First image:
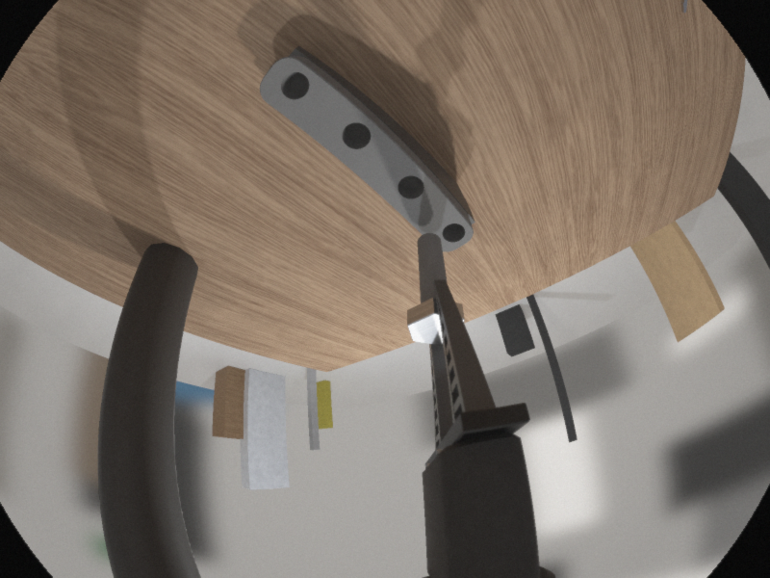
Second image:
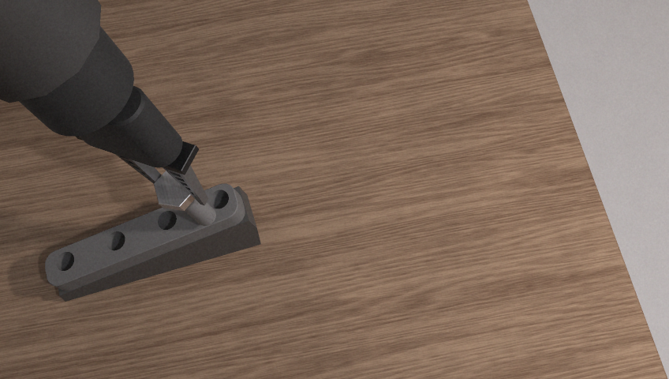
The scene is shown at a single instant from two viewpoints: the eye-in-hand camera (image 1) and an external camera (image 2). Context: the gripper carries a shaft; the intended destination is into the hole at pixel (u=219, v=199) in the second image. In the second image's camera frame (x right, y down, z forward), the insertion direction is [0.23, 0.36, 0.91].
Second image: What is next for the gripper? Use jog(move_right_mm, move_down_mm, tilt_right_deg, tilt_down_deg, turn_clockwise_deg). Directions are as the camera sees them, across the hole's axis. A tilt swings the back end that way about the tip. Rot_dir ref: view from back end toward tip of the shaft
jog(6.4, -17.4, -3, -1, 0)
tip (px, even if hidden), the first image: (428, 240)
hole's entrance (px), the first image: (453, 233)
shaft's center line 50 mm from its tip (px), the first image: (434, 298)
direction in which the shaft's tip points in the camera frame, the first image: [0.06, -0.78, 0.62]
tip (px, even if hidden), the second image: (207, 216)
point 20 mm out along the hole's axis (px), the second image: (210, 190)
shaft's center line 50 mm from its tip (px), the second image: (184, 196)
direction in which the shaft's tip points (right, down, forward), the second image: [0.19, 0.34, 0.92]
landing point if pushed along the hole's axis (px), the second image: (210, 220)
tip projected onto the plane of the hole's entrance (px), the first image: (428, 233)
